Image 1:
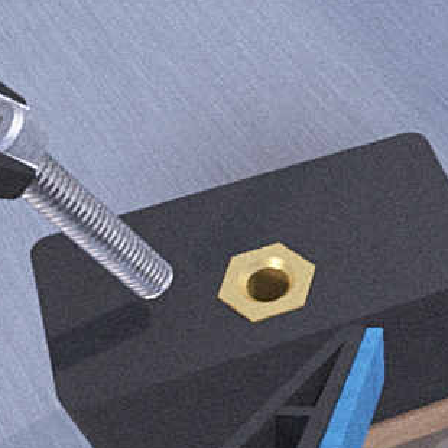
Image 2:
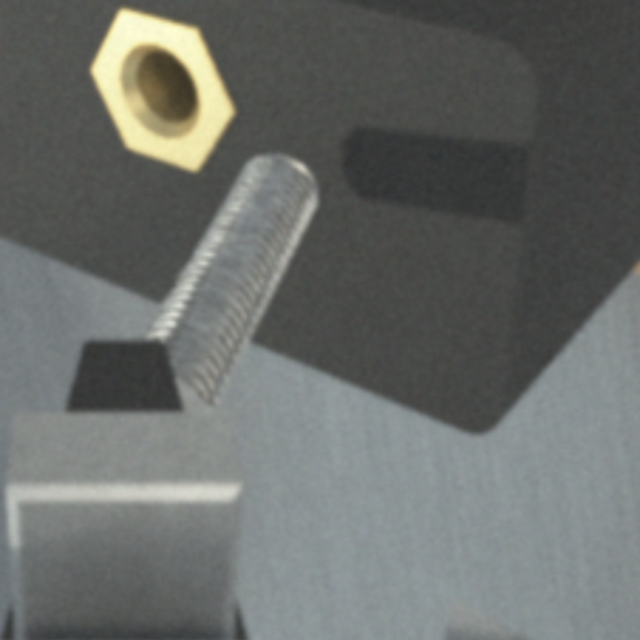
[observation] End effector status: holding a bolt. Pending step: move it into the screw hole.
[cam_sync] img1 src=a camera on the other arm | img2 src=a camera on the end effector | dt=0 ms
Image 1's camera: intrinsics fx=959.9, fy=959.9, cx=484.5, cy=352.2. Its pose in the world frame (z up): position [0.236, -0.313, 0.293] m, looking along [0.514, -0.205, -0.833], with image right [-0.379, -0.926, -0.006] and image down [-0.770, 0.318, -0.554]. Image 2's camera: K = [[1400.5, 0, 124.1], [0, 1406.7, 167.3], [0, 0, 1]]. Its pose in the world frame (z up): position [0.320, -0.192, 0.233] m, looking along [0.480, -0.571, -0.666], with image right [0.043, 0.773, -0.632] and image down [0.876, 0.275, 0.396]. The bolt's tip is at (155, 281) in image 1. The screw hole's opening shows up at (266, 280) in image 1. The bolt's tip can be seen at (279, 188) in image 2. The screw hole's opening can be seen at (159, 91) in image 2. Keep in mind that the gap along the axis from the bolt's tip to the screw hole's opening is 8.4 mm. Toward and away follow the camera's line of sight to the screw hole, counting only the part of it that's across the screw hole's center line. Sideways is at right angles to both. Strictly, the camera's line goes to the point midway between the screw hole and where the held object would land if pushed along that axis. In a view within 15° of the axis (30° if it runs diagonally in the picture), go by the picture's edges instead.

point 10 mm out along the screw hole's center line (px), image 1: (259, 257)
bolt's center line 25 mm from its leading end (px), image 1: (97, 230)
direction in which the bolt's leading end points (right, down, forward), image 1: [0.30, 0.45, 0.84]
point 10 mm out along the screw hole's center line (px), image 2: (119, 114)
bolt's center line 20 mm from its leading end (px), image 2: (238, 263)
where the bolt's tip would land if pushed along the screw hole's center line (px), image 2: (311, 165)
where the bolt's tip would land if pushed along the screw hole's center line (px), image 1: (163, 299)
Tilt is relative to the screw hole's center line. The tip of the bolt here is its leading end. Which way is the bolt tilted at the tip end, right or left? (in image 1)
Right
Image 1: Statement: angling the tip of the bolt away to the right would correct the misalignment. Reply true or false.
false
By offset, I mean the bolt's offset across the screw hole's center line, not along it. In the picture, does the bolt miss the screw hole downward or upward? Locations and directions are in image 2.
It misses downward in the picture.
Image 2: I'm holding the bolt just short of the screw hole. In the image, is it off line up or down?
down
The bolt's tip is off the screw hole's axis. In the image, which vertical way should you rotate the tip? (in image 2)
Down
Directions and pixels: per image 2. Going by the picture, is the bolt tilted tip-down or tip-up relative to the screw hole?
tip-up
